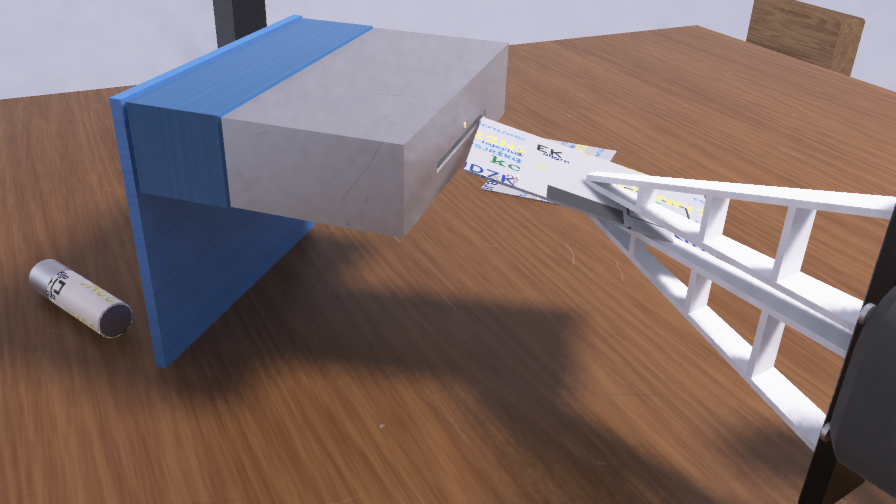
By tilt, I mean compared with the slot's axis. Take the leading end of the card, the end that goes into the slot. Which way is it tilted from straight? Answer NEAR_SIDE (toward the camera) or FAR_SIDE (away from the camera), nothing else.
NEAR_SIDE
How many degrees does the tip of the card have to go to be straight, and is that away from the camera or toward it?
14.1°, away from the camera
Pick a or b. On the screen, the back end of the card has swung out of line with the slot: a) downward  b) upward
a
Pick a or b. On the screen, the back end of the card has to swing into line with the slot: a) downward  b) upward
b
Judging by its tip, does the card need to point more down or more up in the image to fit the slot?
down
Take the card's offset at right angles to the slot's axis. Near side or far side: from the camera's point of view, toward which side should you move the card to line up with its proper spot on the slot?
Far side
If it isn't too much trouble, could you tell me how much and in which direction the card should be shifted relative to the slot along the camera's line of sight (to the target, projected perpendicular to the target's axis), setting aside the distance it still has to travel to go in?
5 mm away from the camera
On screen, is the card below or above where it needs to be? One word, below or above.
below
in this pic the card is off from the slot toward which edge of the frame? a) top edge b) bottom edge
b
